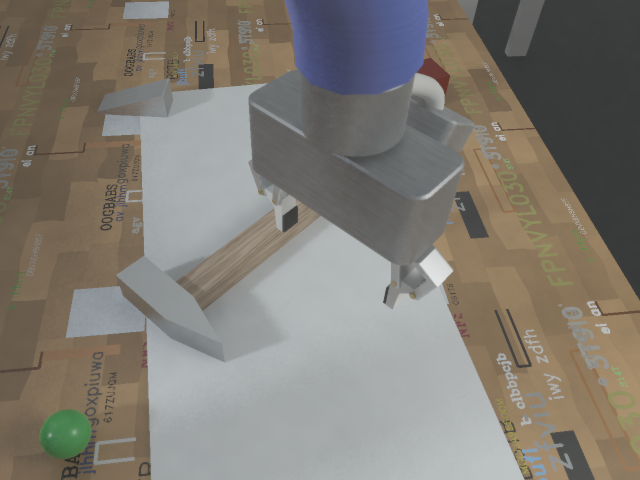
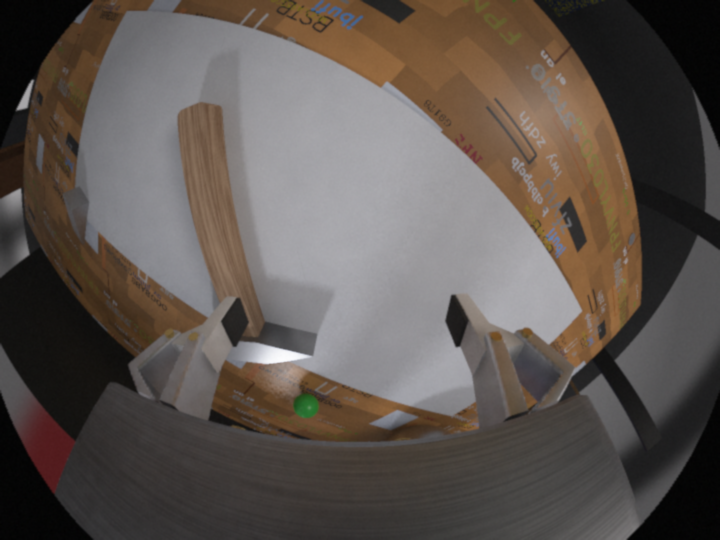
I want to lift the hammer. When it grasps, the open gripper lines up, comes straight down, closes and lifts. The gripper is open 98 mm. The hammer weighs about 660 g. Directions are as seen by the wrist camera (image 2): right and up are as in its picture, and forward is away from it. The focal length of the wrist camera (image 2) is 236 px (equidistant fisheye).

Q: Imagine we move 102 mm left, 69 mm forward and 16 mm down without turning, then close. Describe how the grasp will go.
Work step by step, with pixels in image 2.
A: Open fingertips: (187, 309) and (281, 314)
Their height above the table: 26 mm
Way in: clear.
Between the pads: nothing. They close 5 mm short of it.
Answer: The fingers miss it, and close on air.
